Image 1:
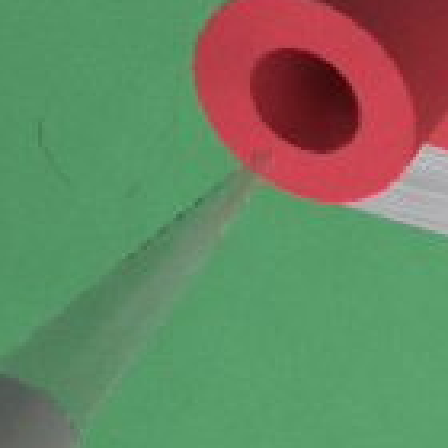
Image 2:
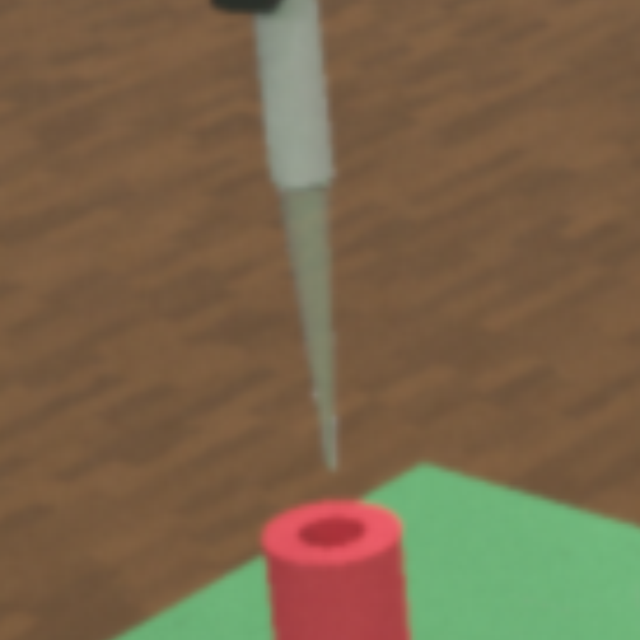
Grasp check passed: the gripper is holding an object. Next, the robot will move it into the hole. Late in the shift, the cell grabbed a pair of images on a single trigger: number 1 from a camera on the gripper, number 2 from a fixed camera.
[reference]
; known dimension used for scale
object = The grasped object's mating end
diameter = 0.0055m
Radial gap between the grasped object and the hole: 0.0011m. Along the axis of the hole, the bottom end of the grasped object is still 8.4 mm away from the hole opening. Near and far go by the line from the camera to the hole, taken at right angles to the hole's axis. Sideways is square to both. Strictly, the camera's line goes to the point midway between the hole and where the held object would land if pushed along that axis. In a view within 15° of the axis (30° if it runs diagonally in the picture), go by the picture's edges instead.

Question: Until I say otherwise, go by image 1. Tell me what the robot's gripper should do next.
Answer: It's lined up and straight, so guide it straight in.
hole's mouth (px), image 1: (305, 101)
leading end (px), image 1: (266, 156)
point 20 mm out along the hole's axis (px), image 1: (191, 221)
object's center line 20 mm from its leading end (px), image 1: (139, 290)
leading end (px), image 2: (331, 466)
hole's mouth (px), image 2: (332, 532)
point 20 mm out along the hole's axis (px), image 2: (316, 374)
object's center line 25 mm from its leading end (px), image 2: (311, 264)
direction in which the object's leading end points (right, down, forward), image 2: [-0.02, 0.89, 0.45]
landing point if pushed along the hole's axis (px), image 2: (338, 532)
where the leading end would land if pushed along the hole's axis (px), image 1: (309, 110)
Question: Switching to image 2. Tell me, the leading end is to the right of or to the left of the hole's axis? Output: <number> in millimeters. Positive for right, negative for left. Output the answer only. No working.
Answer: 0.7
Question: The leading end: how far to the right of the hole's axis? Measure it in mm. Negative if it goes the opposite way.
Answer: 0.7
